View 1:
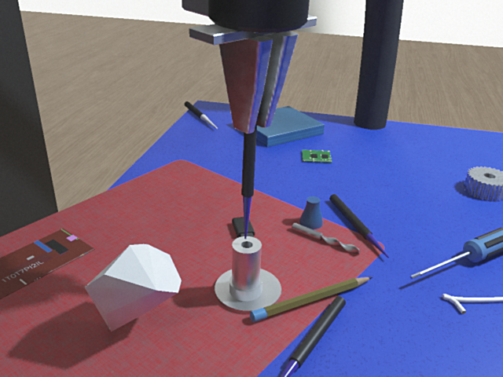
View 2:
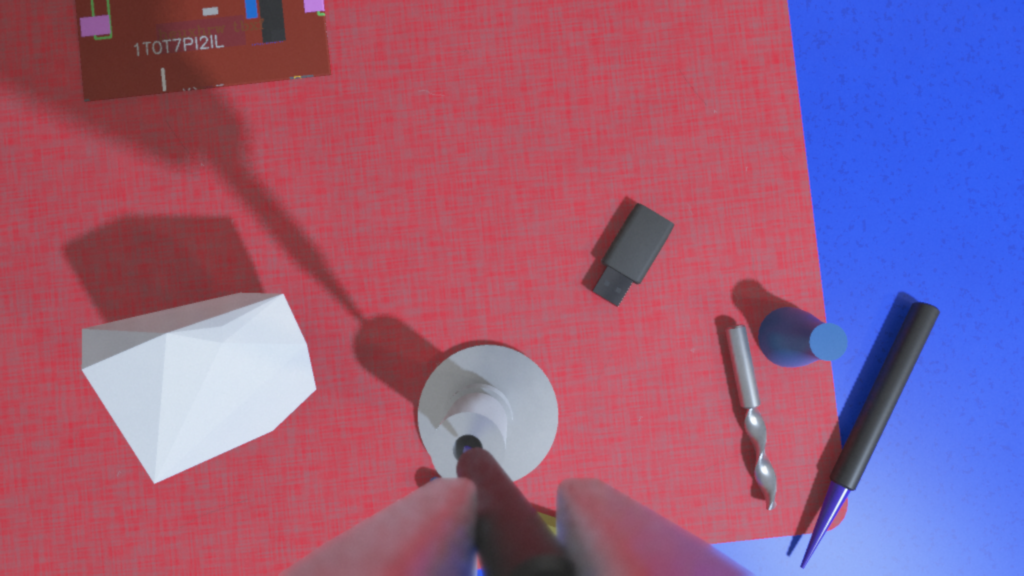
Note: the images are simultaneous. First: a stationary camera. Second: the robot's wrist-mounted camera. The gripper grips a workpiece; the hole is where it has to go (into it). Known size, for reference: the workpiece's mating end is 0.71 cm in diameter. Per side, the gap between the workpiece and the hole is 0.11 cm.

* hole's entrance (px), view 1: (246, 244)
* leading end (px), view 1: (245, 238)
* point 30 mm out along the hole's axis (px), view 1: (247, 212)
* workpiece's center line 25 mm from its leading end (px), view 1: (246, 208)
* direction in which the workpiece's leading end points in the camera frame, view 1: [-0.04, 0.95, 0.30]
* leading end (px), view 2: (466, 448)
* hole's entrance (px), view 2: (467, 449)
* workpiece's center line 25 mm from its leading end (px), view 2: (472, 461)
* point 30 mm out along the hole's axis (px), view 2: (457, 482)
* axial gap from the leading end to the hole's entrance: 4.8 mm
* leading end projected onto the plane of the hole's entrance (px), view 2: (467, 444)
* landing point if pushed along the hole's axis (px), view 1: (245, 243)
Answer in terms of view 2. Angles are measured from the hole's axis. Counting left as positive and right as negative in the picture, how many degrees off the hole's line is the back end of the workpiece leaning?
-6°
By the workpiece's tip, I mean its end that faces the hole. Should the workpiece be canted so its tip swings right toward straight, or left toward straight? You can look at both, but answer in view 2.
Right
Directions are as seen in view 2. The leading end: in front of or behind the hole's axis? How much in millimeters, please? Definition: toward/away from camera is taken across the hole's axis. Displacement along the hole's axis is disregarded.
in front, 1.7 mm
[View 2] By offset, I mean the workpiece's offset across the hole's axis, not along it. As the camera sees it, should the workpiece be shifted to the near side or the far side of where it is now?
the far side
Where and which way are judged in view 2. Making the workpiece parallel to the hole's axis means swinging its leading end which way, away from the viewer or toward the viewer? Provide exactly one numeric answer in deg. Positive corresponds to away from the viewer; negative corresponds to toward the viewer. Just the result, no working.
-10
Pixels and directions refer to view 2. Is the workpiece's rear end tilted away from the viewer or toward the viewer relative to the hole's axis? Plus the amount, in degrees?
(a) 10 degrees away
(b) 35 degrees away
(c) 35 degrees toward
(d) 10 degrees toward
d
